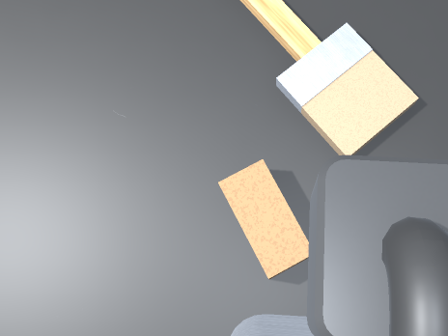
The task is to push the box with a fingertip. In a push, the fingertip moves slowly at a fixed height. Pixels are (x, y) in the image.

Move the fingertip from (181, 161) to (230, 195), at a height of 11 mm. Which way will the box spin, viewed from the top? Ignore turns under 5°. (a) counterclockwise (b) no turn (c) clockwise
b
